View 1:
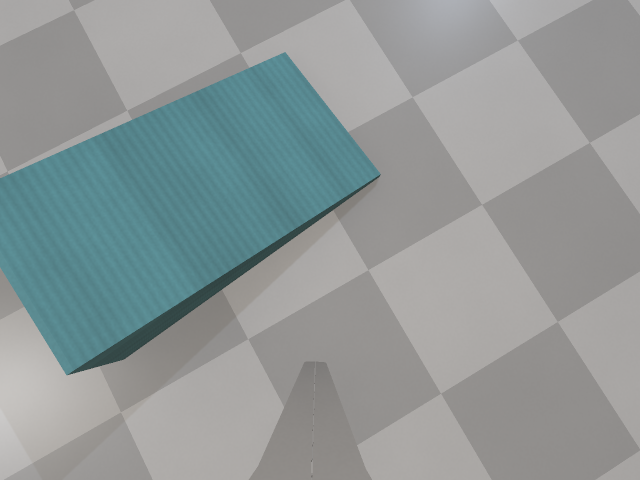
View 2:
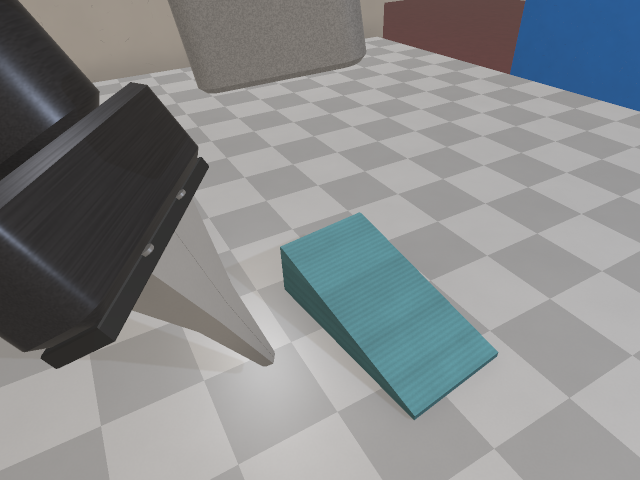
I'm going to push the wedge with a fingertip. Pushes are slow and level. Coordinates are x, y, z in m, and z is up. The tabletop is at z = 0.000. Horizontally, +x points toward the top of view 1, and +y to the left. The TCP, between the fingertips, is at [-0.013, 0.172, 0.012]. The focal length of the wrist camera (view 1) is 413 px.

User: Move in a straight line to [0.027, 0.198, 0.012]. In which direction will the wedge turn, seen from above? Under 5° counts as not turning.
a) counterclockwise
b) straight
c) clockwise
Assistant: a
